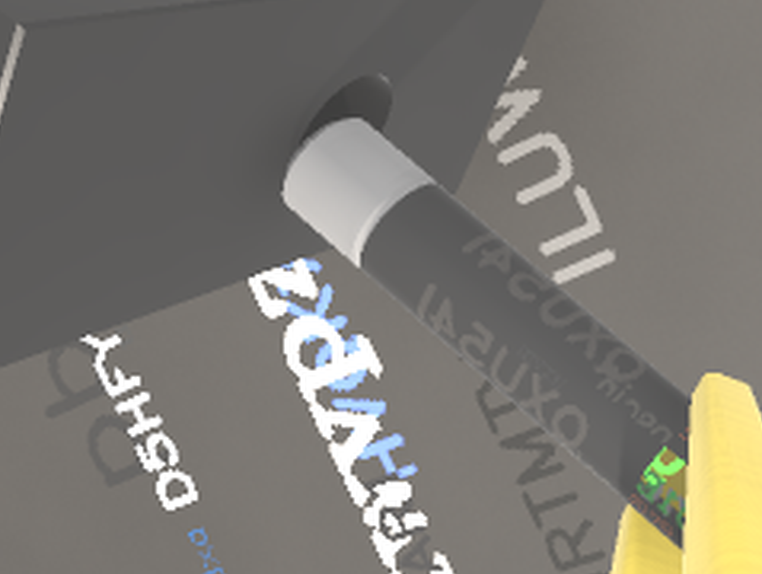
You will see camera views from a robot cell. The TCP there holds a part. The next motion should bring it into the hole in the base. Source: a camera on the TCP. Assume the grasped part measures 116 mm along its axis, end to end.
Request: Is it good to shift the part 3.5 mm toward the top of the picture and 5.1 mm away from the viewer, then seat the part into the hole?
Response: No. Swing the part's tail end 4° toward the top of the picture, pivoting on its leading end. Then make that move, and push it straight in.

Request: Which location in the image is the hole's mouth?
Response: x=344, y=132

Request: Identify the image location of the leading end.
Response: x=320, y=157

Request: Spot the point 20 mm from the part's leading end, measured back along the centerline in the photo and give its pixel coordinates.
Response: x=464, y=282

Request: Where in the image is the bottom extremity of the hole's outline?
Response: x=302, y=186

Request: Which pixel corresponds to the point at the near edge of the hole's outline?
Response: x=318, y=111

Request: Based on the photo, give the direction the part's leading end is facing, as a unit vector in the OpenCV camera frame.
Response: [-0.76, -0.62, 0.19]

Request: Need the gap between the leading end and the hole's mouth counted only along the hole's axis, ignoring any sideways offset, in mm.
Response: 2.2 mm

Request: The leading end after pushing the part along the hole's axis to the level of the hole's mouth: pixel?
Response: x=303, y=145

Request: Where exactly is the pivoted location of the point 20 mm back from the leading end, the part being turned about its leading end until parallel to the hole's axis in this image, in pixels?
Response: x=473, y=272

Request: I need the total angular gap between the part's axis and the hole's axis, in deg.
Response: 4°
